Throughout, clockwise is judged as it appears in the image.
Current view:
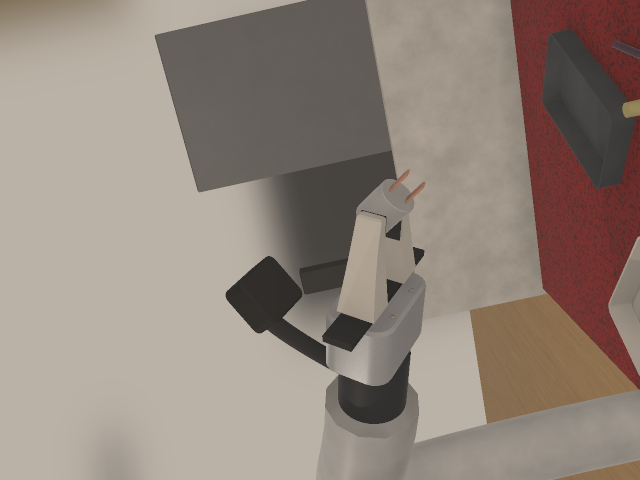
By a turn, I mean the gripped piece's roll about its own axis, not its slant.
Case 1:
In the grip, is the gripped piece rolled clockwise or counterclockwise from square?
counterclockwise

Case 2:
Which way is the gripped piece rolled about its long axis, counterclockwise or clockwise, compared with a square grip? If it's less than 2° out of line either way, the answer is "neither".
counterclockwise
